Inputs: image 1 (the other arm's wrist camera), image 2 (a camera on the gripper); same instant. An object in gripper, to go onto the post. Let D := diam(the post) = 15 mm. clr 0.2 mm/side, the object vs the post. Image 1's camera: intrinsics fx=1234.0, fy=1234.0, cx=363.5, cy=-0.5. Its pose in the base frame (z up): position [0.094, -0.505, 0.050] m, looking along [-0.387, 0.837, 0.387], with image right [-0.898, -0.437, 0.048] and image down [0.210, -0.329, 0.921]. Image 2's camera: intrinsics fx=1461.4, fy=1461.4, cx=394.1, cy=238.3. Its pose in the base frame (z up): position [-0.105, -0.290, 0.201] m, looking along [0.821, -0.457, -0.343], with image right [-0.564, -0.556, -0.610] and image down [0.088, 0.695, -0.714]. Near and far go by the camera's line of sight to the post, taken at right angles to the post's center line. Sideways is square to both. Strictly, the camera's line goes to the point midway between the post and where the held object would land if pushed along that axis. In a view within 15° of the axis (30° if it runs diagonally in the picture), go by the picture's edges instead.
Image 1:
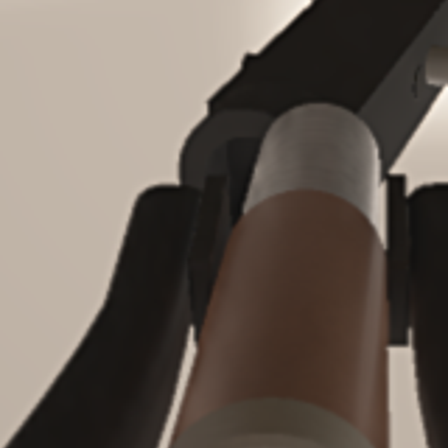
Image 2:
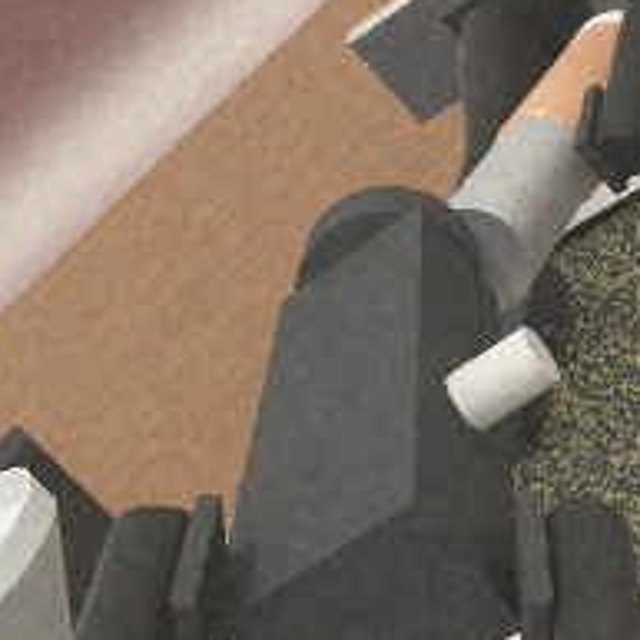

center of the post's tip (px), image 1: [319, 160]
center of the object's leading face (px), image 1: [257, 189]
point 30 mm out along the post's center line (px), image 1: [328, 94]
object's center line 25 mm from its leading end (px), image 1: [324, 109]
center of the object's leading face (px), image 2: [391, 269]
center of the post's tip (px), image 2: [475, 261]
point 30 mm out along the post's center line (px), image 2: [388, 384]
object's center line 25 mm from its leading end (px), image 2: [385, 362]
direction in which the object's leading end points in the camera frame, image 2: [0.03, -0.40, 0.92]
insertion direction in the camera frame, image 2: [0.37, -0.44, 0.82]
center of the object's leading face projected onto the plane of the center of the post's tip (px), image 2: [403, 255]
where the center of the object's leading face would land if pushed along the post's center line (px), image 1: [254, 201]
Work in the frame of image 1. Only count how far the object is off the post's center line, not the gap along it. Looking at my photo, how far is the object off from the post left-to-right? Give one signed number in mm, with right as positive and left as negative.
-7.1 mm
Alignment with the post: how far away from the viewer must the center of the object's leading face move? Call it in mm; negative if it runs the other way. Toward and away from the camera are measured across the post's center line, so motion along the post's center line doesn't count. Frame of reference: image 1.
-7.0
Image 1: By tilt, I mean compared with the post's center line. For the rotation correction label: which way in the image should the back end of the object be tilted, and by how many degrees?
Left, 16°
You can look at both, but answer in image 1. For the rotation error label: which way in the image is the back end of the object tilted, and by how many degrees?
Right, 16°
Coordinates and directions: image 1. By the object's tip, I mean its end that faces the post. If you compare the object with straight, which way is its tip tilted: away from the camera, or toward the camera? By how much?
Away from the camera, 13 degrees
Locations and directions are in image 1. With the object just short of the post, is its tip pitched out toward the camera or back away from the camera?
Back away from the camera
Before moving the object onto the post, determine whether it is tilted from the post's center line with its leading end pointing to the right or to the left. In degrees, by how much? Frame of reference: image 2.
14° left
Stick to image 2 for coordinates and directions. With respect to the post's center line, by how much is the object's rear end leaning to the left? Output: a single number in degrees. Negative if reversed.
-14
